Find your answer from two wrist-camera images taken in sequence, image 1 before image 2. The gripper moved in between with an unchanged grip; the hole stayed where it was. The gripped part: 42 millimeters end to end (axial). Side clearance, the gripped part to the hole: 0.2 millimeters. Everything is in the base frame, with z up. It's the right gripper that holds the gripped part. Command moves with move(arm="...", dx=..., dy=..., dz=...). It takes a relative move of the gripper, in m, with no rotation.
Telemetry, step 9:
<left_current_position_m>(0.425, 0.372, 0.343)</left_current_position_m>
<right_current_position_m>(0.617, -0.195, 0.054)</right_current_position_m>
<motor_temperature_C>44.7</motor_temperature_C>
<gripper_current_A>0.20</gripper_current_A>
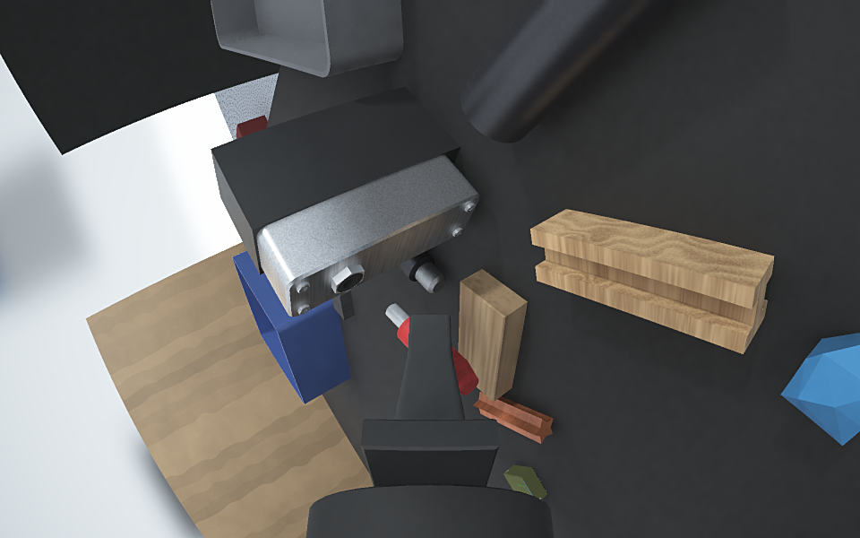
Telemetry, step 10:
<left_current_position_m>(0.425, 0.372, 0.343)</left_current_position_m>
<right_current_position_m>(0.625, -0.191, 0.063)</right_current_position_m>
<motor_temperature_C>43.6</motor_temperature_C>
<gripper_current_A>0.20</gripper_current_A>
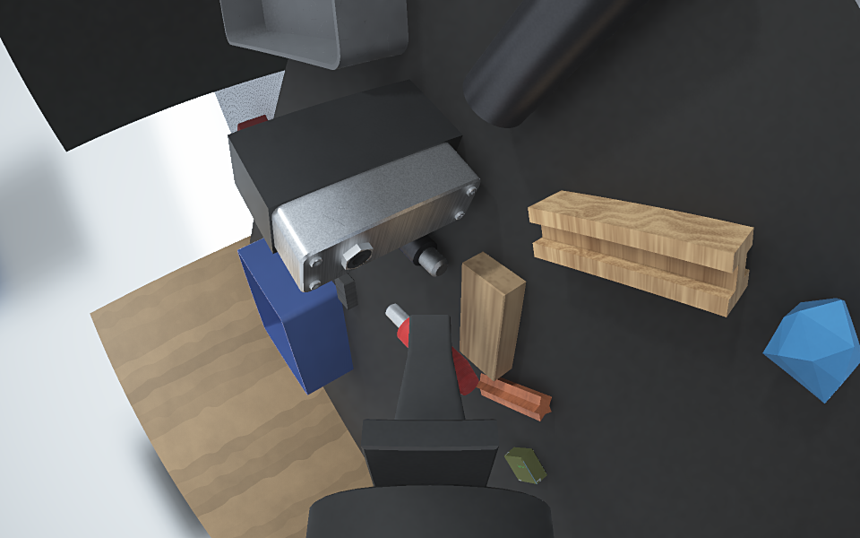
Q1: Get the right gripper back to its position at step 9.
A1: move(arm="right", dx=-0.008, dy=-0.004, dz=-0.009)
